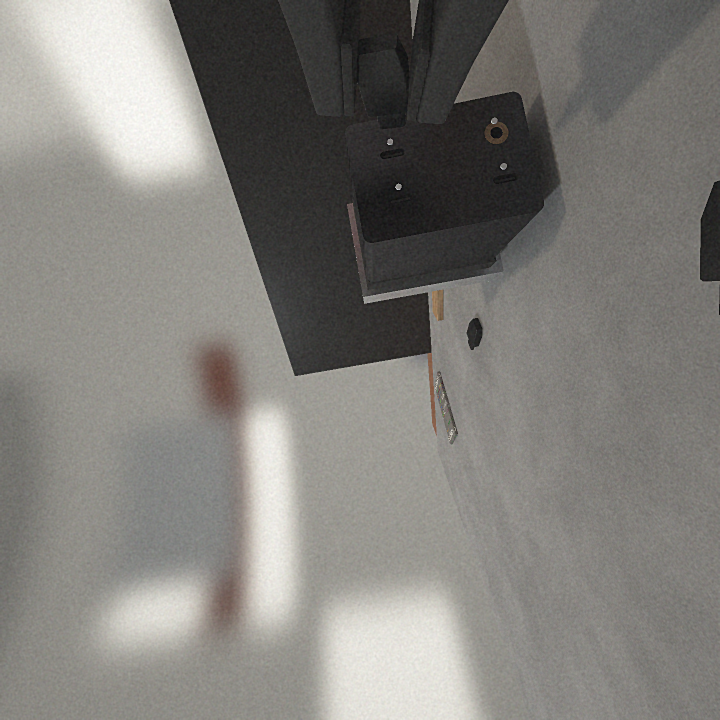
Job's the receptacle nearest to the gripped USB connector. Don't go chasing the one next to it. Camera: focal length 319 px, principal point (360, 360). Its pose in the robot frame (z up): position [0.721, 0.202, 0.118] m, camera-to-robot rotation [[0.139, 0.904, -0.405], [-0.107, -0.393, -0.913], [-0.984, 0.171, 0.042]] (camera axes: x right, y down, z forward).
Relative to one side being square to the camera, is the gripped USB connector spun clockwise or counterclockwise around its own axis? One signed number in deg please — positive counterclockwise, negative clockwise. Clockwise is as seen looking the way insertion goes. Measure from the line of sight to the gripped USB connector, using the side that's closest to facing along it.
-14
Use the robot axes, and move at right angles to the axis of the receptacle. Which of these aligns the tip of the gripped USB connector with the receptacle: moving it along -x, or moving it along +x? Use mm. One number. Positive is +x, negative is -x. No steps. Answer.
0.5
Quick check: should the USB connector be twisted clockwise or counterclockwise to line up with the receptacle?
counterclockwise
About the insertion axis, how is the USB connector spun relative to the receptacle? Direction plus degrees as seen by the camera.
CW 14°
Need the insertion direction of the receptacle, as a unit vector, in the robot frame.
[-0.35, -0.94, 0.00]
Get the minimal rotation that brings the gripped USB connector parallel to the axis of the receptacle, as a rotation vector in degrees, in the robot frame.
[-10, 4, -1]
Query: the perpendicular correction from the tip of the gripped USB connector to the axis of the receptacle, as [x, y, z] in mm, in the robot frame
[0.5, -0.2, -0.4]
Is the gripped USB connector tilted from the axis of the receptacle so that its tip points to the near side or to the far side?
Far side
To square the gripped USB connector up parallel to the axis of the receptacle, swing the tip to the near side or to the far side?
Near side
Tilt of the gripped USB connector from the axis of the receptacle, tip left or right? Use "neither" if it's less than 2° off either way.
Right
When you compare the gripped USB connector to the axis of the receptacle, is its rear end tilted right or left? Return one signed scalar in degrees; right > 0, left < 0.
-11
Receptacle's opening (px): (392, 153)
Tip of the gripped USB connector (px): (392, 124)
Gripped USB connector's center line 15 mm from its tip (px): (384, 81)
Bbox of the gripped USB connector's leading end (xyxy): [379, 119, 406, 129]
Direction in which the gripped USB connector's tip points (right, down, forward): [0.24, 0.03, 0.97]
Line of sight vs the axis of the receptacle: 36°
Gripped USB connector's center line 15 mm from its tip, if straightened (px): (395, 79)
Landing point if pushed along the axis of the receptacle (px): (390, 152)
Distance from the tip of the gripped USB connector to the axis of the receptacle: 0.7 mm
